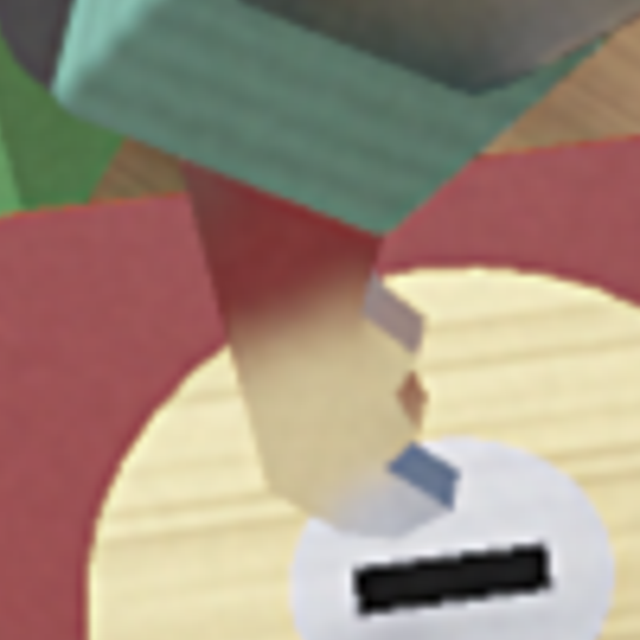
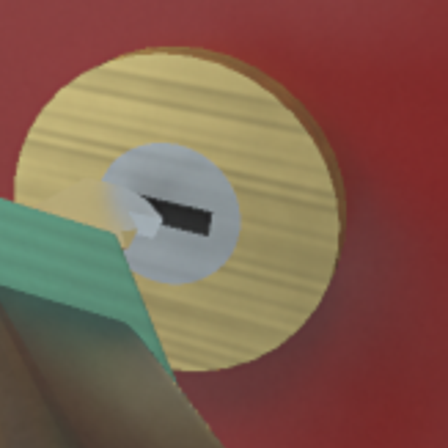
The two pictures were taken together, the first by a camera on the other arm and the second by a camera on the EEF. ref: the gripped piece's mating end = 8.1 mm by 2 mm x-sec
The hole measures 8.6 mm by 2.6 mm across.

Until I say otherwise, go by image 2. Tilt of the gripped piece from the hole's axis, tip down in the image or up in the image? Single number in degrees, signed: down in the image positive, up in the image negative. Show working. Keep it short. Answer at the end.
Tip at [129, 201]
10 mm back along its center line: [97, 222]
If it were straight, that would be at [98, 228]
The difference has a component of 5.1 px up in the image
At about 10.88 px/mm, that's 5.1 / 10.88 = 0.5 mm
Its back end leans asin(0.5 / 10) = 3° that way, so its tip points down in the image
Final answer: 3
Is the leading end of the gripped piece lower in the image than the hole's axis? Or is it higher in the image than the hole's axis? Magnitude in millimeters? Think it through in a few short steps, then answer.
Tip at [129, 201], hole at [166, 213]
Gap along the axis ≈ 3.8 mm
Pushed straight in, it lands at [139, 192]
Its miss has a component of 17.6 px up in the image
Scale that way ≈ 9.87 px/mm
Offset = 17.6 / 9.87 = 1.8 mm
Final answer: Higher, 1.8 mm
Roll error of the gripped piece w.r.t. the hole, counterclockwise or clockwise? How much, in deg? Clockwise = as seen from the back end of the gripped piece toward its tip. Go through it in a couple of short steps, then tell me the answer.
Across its tip, its midline runs from [117, 195] to [140, 207]
Matched to the hole, that would run from [116, 198] to [141, 204]
So it's rolled about 16° clockwise
Final answer: Clockwise, 16 degrees
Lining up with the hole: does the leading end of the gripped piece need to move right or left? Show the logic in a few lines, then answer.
Tip at [129, 201], hole at [166, 213]
Gap along the axis ≈ 3.8 mm
Pushed straight in, it lands at [139, 192]
Its miss has a component of 27.5 px left
Scale that way ≈ 10.19 px/mm
Offset = 27.5 / 10.19 = 2.7 mm
Final answer: Right
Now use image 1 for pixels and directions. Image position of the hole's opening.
[452, 579]
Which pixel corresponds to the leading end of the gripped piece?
[374, 517]
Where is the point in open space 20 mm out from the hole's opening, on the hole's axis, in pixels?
[406, 348]
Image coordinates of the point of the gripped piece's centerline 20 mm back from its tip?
[313, 258]
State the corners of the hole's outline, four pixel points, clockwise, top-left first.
[350, 567], [547, 541], [554, 592], [356, 618]
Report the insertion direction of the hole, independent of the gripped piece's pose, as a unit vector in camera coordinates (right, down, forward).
[-0.03, 0.46, 0.89]
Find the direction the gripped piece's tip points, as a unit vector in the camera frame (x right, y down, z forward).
[-0.01, 0.50, 0.86]
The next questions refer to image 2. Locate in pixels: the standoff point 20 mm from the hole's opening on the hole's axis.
[107, 271]
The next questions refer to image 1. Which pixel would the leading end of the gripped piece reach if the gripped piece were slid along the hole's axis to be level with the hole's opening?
[383, 558]
